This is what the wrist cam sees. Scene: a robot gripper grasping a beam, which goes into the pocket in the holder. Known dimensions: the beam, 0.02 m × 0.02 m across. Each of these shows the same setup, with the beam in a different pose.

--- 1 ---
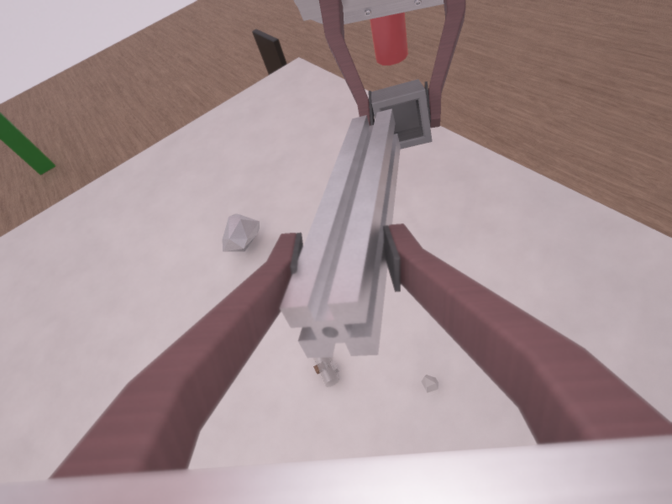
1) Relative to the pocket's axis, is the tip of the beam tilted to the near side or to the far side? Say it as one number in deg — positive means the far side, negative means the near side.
-4
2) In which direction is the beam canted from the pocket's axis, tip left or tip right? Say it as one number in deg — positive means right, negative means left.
8
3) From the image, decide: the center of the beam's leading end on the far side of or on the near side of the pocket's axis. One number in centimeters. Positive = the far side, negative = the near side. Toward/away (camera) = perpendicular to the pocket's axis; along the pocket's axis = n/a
-0.6
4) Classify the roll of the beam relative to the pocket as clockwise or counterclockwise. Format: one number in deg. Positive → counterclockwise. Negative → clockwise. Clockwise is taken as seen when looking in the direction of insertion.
2
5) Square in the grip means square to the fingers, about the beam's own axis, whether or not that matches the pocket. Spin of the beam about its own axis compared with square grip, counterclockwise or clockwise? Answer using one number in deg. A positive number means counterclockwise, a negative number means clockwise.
13
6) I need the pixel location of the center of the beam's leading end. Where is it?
(376, 133)
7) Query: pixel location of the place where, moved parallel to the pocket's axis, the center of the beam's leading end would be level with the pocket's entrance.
(375, 119)

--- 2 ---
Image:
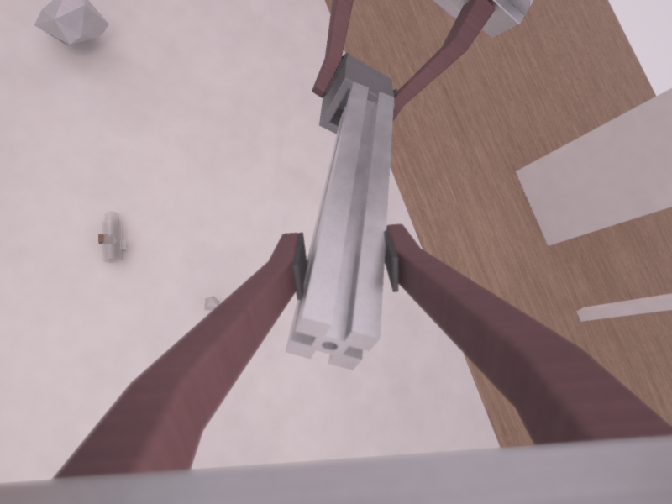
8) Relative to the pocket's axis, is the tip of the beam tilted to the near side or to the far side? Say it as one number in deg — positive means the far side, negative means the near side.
1
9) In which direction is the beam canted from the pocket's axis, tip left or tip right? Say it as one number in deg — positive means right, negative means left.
5
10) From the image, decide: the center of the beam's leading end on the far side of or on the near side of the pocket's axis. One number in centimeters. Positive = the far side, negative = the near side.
-1.0
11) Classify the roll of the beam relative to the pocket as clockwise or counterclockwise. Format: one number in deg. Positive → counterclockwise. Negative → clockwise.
10
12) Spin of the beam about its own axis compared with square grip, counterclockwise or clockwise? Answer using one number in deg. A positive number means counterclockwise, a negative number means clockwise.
-22
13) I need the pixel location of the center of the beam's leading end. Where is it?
(366, 108)
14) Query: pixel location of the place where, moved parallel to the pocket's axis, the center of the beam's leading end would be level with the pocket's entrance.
(366, 97)

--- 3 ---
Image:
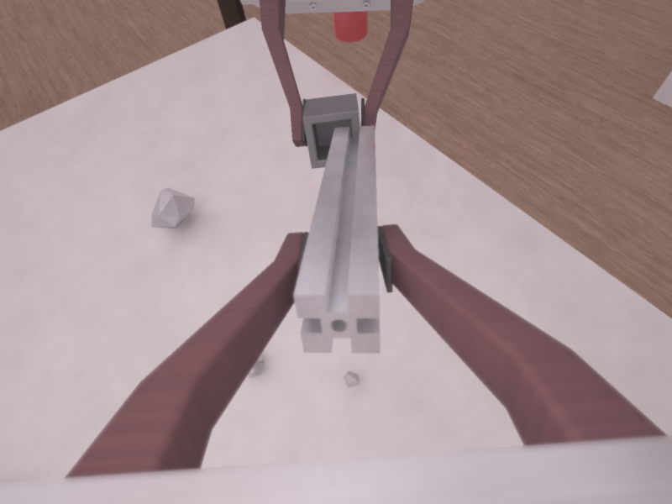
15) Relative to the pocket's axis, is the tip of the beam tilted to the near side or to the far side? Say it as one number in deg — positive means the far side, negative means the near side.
3
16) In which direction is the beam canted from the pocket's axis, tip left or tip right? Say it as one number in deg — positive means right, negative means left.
4
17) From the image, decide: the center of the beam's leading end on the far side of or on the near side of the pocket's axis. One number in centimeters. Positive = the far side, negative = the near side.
0.0
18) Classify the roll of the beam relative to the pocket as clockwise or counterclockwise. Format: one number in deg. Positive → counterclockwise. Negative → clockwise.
-2
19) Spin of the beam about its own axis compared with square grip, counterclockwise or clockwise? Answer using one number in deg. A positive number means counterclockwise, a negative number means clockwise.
0
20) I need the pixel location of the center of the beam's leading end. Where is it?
(355, 146)
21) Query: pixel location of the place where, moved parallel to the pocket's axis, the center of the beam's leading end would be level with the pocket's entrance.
(355, 140)
